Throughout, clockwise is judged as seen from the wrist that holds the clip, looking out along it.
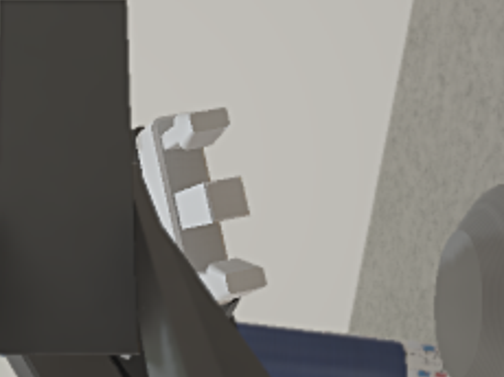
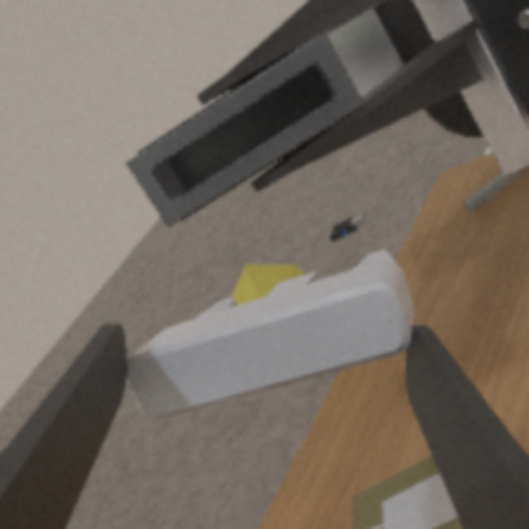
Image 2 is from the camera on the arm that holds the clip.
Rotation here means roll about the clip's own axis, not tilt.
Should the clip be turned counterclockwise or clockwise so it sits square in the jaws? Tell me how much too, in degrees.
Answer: 21° clockwise
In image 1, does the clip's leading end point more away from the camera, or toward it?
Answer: toward
